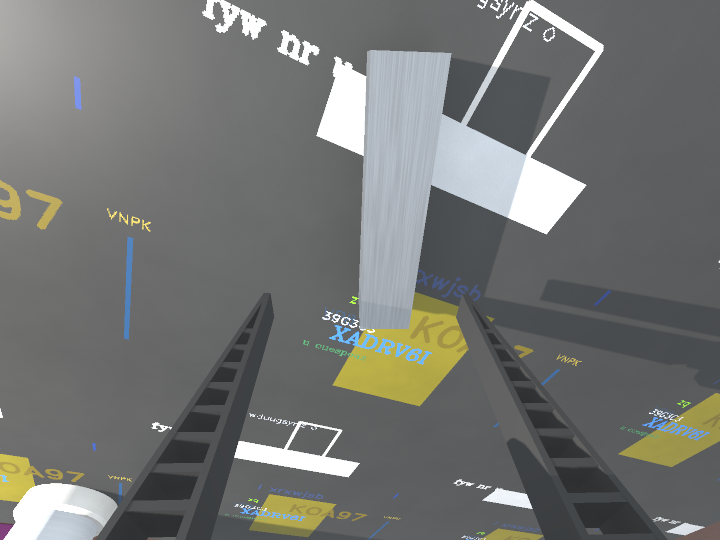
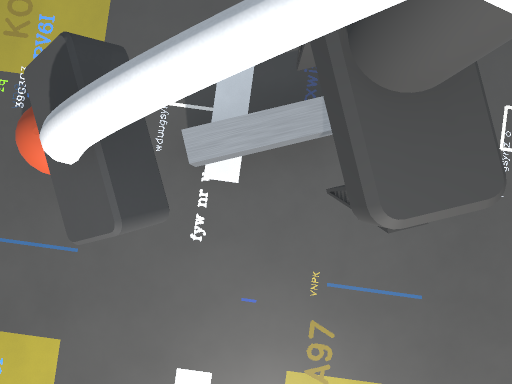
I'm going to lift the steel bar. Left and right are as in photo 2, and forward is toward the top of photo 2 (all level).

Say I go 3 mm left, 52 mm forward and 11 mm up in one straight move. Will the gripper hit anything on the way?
No
